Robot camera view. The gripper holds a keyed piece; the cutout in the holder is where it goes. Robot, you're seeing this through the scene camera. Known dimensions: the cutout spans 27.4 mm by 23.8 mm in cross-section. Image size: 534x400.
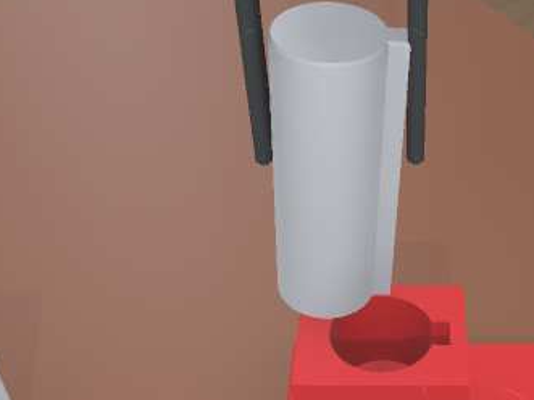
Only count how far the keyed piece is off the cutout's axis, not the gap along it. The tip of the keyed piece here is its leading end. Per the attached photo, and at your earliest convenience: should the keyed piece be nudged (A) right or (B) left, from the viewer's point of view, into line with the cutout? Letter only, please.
A
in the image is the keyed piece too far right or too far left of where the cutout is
too far left
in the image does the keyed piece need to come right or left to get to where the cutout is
right
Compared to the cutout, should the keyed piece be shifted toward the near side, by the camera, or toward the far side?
Toward the near side, 12 mm.
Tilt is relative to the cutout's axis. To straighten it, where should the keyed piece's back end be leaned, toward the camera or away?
It should be leaned away from the camera.
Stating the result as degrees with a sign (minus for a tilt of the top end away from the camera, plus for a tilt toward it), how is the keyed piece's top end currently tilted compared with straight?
+2°
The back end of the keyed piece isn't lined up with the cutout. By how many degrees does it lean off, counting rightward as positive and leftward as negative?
+4°
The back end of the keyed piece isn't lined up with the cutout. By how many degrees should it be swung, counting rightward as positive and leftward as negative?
-4°
